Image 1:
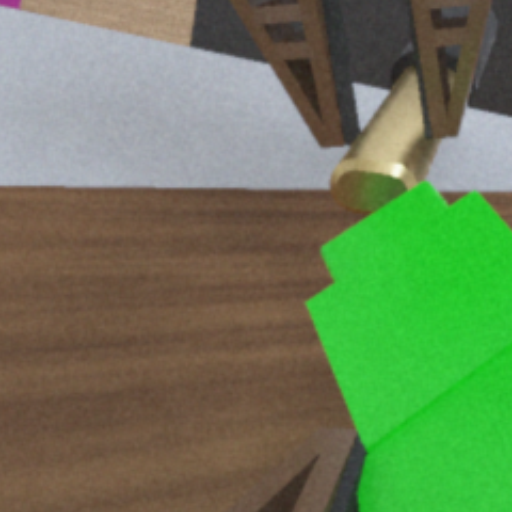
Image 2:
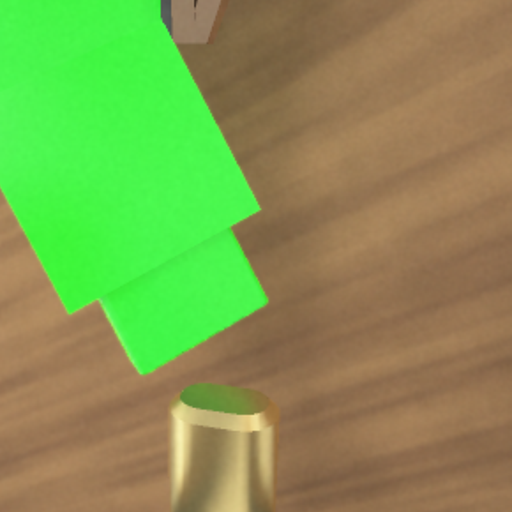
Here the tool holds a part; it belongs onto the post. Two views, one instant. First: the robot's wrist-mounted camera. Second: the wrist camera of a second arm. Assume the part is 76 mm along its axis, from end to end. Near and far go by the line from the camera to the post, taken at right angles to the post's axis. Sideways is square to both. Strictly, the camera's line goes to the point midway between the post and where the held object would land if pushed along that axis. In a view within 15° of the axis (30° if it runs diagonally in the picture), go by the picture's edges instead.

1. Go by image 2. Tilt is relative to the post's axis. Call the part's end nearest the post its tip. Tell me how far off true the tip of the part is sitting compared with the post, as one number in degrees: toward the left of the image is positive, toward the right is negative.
-29°
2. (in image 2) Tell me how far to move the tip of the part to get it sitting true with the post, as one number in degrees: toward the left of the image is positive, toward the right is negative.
29°
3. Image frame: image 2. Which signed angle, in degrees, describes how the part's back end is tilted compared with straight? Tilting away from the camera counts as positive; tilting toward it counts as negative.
+11°
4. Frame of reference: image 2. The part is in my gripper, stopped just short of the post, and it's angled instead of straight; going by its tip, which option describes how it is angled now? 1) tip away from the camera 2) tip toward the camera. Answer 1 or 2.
2
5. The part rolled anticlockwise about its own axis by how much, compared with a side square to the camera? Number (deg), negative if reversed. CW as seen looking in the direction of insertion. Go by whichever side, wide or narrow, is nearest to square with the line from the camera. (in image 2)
7
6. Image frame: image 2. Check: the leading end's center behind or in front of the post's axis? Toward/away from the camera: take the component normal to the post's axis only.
Behind
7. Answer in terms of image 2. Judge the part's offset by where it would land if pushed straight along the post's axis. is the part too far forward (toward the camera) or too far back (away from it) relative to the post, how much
too far back, 6.9 mm
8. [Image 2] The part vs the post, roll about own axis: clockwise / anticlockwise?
Anticlockwise
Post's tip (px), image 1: (371, 191)
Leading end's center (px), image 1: (393, 243)
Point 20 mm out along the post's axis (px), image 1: (341, 246)
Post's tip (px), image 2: (224, 398)
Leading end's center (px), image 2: (197, 332)
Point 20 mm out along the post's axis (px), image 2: (227, 261)
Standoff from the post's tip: 0.0067 m
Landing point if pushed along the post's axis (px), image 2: (196, 374)
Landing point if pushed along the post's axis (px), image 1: (401, 225)
